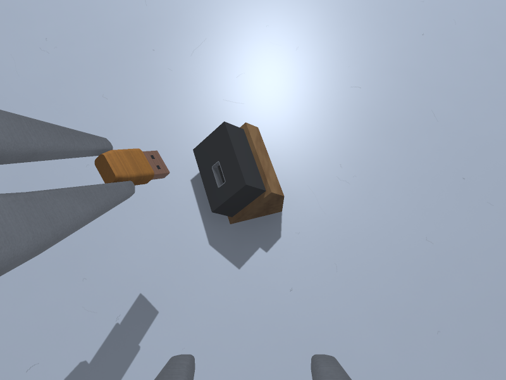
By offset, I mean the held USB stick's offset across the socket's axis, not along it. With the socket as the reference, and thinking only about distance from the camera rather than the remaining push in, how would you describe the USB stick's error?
Closer to the camera than the target
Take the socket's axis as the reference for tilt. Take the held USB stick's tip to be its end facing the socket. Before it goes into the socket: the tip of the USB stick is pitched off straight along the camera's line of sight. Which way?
Away from the lens
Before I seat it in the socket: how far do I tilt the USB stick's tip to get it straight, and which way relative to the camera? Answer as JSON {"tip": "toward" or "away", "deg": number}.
{"tip": "toward", "deg": 16}
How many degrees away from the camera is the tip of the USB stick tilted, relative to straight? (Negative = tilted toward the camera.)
16°
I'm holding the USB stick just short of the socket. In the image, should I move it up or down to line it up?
up
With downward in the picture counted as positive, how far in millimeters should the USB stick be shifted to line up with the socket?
-3 mm
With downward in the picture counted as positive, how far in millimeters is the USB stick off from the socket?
+3 mm
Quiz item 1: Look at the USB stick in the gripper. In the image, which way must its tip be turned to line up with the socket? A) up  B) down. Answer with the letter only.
B
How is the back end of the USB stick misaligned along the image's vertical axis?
Tilted down
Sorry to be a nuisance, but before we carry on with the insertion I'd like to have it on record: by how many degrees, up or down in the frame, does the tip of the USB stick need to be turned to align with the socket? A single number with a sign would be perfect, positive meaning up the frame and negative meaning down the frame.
-14°
